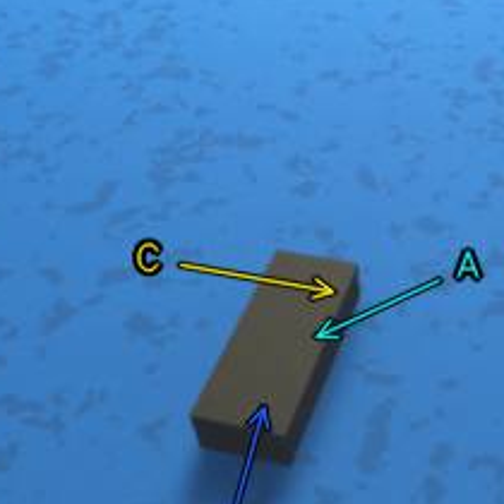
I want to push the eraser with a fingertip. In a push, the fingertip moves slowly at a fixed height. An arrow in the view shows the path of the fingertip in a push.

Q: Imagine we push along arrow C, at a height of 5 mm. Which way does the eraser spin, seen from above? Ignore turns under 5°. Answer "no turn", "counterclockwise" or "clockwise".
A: clockwise
